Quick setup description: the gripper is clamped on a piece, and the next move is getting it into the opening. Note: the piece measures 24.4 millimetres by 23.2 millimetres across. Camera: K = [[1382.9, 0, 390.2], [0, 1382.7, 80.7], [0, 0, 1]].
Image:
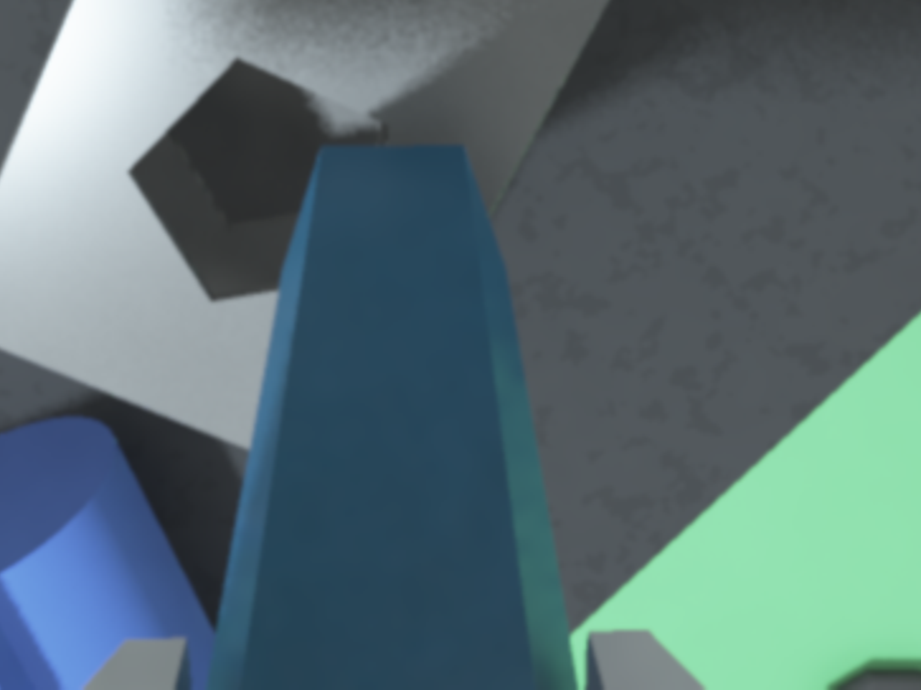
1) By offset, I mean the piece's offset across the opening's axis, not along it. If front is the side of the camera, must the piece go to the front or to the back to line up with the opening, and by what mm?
To the front, 3.8 mm.

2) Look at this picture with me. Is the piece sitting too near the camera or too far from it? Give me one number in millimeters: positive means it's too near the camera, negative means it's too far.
-3.8 mm

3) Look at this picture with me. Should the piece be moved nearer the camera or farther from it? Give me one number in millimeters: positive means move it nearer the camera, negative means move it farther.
+3.8 mm

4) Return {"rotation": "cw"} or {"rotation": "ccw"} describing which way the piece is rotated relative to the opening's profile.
{"rotation": "ccw"}

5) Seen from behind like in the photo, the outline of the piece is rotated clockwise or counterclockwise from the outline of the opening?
counterclockwise

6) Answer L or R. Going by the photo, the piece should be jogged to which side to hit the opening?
L

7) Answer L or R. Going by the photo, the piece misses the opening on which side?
R

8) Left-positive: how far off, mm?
-14.1 mm
